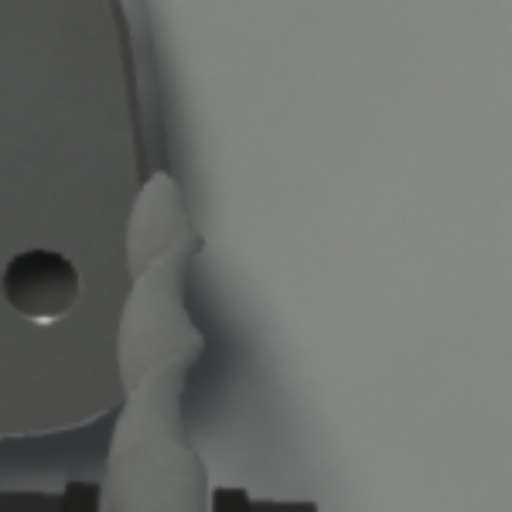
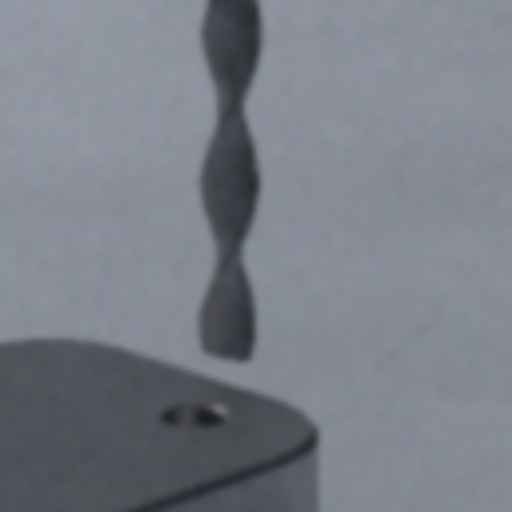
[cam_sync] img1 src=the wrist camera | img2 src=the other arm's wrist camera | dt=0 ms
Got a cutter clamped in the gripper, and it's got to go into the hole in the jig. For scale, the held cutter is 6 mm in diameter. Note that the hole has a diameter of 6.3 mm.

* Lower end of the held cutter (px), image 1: (167, 205)
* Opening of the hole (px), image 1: (41, 285)
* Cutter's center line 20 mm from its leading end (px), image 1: (162, 335)
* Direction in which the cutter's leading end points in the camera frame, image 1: [0.01, -0.38, 0.93]
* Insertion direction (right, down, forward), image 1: [0.04, -0.37, 0.93]
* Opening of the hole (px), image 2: (194, 416)
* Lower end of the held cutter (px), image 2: (226, 354)
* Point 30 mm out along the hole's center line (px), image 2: (190, 117)
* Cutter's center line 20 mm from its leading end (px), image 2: (229, 163)
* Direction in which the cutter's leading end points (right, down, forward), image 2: [0.02, 0.93, 0.36]
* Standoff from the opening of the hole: 2 mm
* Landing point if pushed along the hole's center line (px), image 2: (226, 372)
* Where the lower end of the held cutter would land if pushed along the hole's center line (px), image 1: (168, 194)

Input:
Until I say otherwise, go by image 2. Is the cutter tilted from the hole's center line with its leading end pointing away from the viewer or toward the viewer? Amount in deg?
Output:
0.6° toward

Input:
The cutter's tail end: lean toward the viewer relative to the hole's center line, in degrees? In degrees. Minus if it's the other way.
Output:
-0.6

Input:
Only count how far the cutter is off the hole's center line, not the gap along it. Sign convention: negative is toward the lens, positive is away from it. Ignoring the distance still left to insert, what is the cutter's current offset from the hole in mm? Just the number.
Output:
13

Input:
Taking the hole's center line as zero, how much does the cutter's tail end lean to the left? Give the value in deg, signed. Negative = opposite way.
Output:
-1.3

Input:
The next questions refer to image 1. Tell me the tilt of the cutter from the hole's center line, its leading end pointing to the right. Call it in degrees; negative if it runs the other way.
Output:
-1.4
